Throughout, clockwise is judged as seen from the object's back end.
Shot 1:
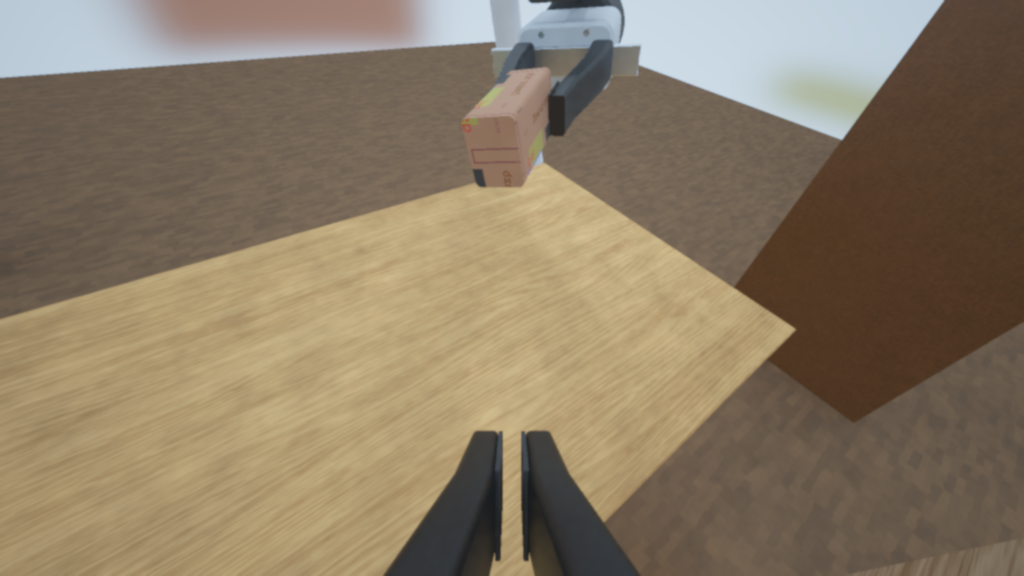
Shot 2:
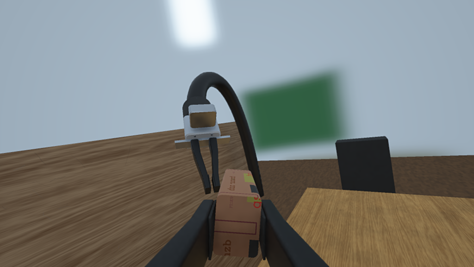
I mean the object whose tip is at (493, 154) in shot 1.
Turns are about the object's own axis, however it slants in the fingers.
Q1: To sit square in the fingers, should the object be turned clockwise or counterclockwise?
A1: counterclockwise
